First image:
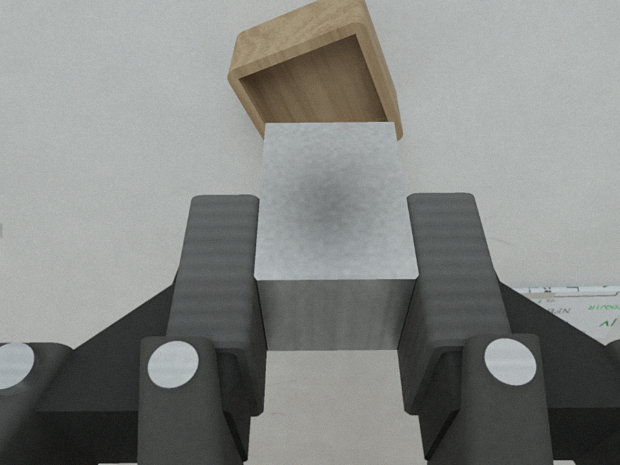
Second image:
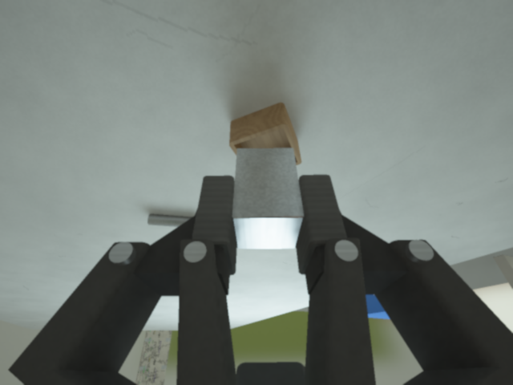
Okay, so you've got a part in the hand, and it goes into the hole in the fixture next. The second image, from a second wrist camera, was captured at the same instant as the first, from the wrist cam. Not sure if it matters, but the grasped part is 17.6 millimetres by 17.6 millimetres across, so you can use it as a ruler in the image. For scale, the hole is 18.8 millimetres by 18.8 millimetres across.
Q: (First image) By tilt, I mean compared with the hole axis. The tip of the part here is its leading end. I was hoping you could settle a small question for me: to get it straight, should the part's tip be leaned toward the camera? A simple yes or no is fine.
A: No
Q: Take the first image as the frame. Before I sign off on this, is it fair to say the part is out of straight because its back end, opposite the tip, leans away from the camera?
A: Yes
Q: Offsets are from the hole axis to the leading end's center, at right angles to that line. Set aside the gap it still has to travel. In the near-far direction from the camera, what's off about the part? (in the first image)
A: It's too far from the camera.
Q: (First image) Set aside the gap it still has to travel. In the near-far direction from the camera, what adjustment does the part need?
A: Move it nearer the camera.
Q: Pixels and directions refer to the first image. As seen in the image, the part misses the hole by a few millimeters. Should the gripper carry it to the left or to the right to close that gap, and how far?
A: To the left, 1.5 mm
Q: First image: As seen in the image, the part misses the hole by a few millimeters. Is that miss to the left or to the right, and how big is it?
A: To the right, 1.5 mm
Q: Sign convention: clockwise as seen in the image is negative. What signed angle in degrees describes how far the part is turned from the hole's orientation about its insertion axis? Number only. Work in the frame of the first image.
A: -22
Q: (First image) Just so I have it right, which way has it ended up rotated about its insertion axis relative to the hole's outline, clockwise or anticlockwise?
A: Clockwise
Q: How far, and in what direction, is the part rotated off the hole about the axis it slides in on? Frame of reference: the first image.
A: 22 degrees clockwise
